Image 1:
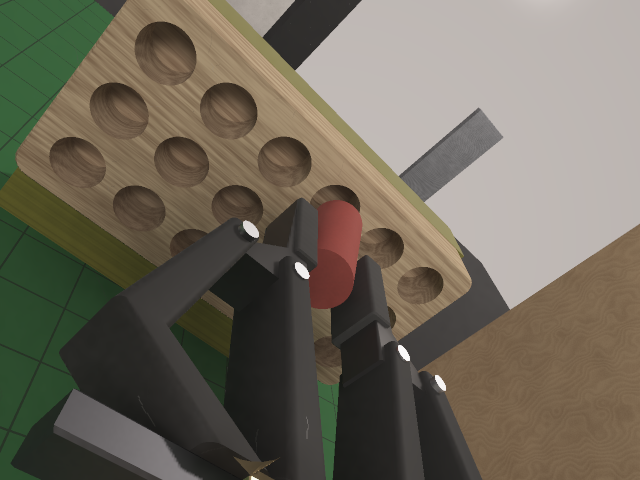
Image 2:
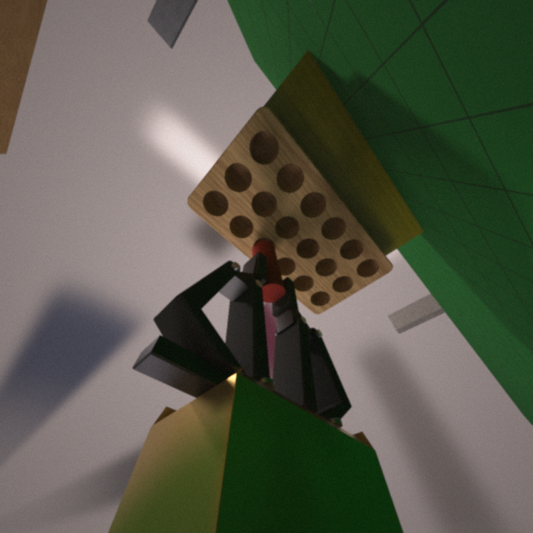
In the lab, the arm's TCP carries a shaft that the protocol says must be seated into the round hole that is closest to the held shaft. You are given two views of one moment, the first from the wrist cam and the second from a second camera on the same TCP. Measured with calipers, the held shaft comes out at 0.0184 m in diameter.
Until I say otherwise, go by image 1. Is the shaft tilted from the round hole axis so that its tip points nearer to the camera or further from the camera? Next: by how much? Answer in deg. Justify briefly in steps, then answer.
Tip at (336, 224)
30 mm back along its center line: (327, 256)
If it were straight, that would be at (341, 271)
The difference has a component of 14.5 px nearer to the camera
At about 2.71 px/mm, that's 14.5 / 2.71 = 5.4 mm
Its back end leans asin(5.4 / 30) = 10° that way, so its tip points further from the camera
=> 10 degrees further
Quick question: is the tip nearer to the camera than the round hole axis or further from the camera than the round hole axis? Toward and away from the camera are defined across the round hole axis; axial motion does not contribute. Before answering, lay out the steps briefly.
Image 1: tip at (336, 224), round hole at (334, 208)
Image 2: tip at (263, 250), round hole at (264, 248)
Let g be the gap along the axis, d the offset away from image 1's camera, and s the offset to the right in image 1
s ≈ 0.2 mm
In image 1 it looks 5.9 mm out along the axis: 0.46 g + 0.89 d = 5.9
In image 2 it looks 1.7 mm out along the axis: 0.47 g - 0.87 d + 0.17 s = 1.7
Solving: g = 8.1 mm, d = 2.5 mm
=> further
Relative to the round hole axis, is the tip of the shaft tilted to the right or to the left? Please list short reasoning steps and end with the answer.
Tip at (336, 224)
30 mm back along its center line: (327, 256)
If it were straight, that would be at (341, 271)
The difference has a component of 13.1 px to the left
At about 3.26 px/mm, that's 13.1 / 3.26 = 4.0 mm
Its back end leans asin(4.0 / 30) = 8° that way, so its tip points to the right
=> right
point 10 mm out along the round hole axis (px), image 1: (336, 220)
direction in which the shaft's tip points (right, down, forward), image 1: [0.13, -0.36, 0.92]
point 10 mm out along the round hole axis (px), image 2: (263, 253)
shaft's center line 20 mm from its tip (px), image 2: (266, 266)
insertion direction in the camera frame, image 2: [0.03, -0.55, 0.83]
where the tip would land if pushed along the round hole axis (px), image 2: (263, 245)
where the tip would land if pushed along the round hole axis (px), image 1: (335, 213)
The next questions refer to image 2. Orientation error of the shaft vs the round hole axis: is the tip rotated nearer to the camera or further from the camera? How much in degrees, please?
9 degrees nearer
